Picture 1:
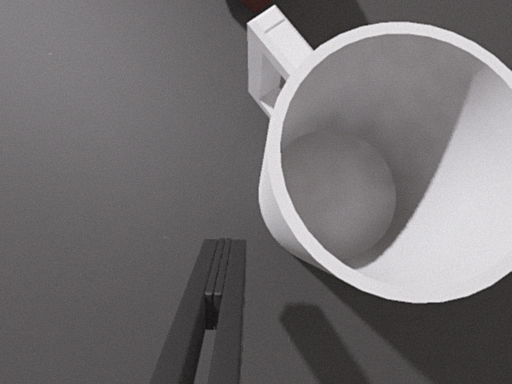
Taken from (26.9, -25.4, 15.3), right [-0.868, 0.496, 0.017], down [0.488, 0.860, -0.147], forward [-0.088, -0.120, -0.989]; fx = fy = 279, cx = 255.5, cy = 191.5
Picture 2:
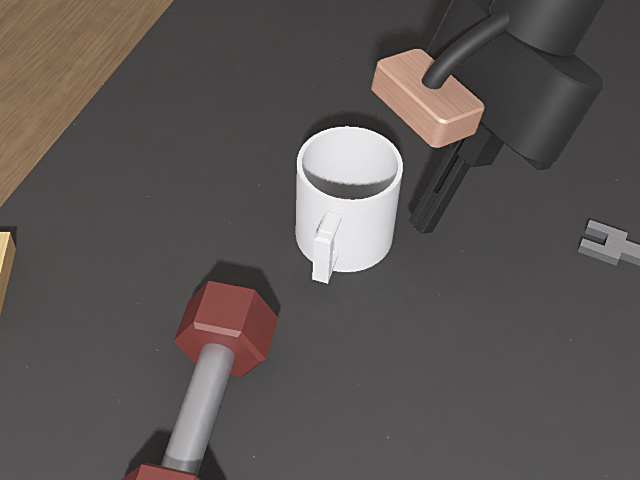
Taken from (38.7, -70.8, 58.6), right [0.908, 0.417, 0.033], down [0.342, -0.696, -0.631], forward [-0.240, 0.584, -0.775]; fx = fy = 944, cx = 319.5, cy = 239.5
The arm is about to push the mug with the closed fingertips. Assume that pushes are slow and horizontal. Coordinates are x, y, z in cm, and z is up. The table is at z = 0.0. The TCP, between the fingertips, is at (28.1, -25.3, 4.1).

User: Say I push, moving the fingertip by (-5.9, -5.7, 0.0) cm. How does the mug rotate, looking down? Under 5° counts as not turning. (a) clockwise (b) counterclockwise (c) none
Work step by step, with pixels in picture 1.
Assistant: The push goes from (225, 251) to (280, 68).
In picture 1, it goes mostly up.
The center of mass is at (341, 172). Projected to the push's height, it's at (346, 168).
The push's line passes left of the center of mass.
Pushing up, left of the center of mass, turns it clockwise.
Answer: a

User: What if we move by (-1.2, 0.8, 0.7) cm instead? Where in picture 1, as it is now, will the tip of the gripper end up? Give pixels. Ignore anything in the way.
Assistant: (263, 255)

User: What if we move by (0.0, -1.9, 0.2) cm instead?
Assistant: (201, 209)

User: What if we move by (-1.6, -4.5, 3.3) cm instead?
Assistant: (190, 99)
